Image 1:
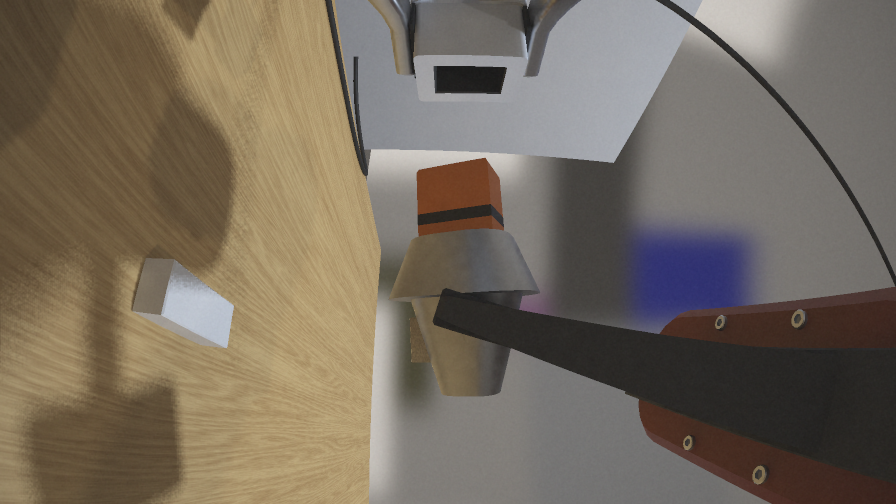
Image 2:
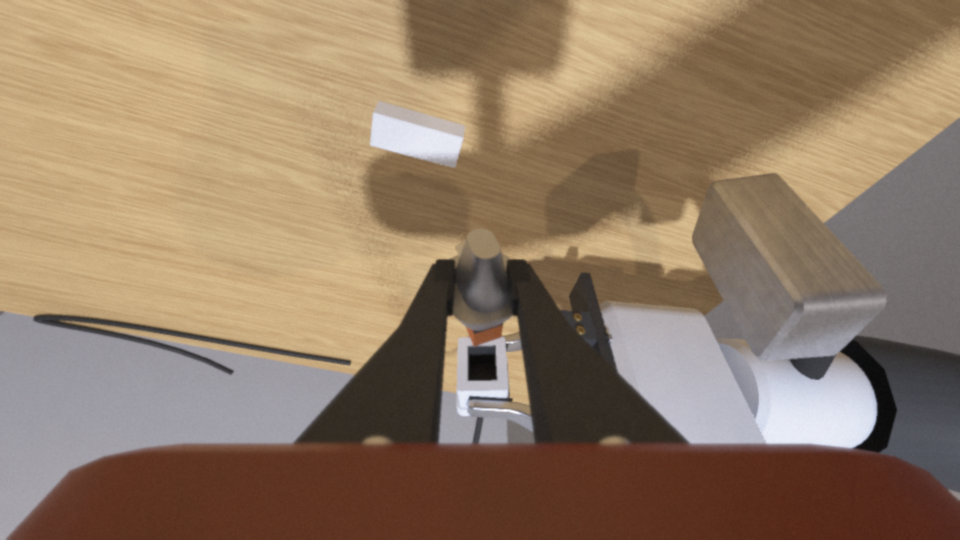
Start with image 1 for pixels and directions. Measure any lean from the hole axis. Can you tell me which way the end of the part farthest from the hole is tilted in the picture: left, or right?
Right
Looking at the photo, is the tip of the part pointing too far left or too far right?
It's pointing too far left.
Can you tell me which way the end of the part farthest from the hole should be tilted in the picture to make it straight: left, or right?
Left
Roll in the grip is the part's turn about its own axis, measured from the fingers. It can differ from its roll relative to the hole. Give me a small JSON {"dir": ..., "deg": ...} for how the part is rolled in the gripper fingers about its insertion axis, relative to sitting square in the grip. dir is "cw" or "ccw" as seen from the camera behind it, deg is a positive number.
{"dir": "ccw", "deg": 20.1}
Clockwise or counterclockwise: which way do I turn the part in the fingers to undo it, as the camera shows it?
clockwise
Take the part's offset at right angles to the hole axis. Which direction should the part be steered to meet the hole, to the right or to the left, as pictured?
It should be steered to the right.
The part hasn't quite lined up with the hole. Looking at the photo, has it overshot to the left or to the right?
It has overshot to the left.
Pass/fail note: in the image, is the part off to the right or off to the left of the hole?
Off to the left
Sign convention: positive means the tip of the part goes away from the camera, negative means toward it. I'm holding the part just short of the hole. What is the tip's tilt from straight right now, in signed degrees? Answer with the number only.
2.4
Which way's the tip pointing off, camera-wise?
Away from the camera.
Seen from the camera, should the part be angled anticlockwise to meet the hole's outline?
No
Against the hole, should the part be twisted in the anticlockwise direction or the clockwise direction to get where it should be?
clockwise
